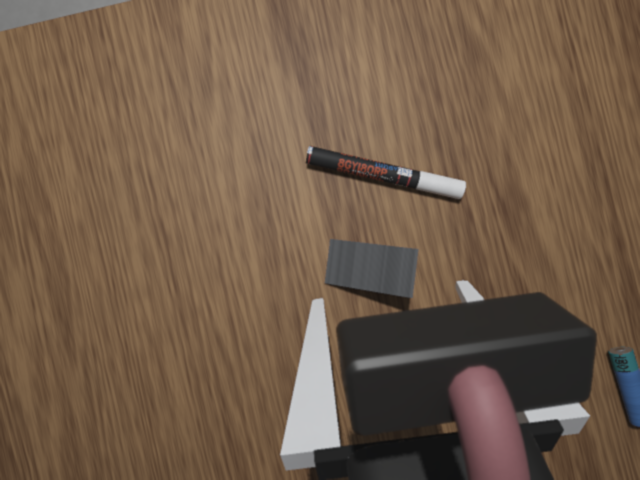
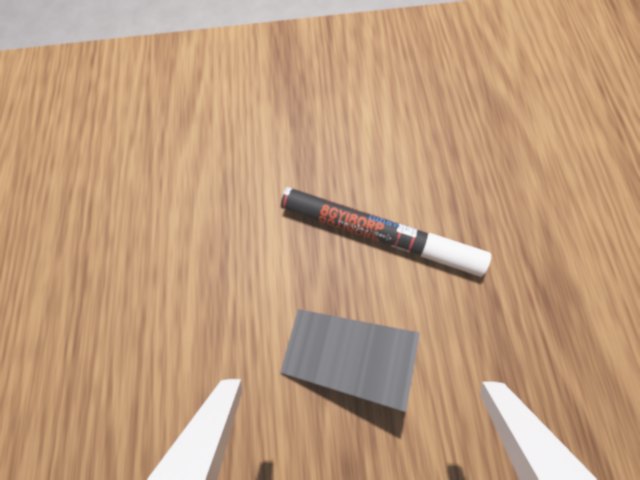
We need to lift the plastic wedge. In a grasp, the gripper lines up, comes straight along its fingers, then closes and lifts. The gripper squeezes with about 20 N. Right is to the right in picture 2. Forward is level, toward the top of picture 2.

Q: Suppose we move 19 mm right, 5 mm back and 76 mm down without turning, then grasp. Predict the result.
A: It slips out as the fingers close.

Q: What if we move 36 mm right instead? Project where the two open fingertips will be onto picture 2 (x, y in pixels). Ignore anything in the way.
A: (336, 385) and (580, 387)

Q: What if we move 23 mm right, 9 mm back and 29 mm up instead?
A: (291, 422) and (602, 427)

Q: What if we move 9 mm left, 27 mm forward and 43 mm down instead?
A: (247, 324) and (423, 325)

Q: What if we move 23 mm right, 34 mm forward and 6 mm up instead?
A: (303, 292) and (535, 292)
